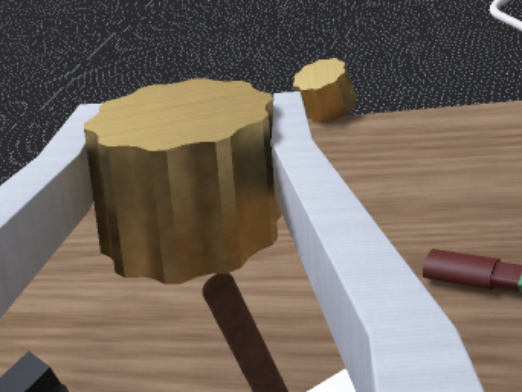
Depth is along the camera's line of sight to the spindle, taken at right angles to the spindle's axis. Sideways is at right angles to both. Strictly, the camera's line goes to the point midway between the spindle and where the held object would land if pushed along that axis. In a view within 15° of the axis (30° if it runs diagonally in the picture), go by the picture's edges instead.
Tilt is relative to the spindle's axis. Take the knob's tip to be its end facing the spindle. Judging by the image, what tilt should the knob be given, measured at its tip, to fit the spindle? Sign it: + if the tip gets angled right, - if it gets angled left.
18°

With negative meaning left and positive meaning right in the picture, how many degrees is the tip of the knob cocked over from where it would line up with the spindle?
-18°

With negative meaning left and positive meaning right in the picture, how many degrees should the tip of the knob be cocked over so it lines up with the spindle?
18°

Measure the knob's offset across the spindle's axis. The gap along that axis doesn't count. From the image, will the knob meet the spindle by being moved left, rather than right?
Yes

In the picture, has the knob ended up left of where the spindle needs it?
No

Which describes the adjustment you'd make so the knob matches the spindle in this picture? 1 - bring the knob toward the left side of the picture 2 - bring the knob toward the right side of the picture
1

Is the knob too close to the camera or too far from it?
Too close

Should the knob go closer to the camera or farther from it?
Farther

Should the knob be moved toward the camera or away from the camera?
away from the camera

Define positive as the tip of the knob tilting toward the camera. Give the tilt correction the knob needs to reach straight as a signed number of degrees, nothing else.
-4

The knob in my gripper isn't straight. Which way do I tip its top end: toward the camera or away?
Toward the camera.

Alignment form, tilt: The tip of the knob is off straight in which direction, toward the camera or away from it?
The tip is off straight by 4° toward the camera.
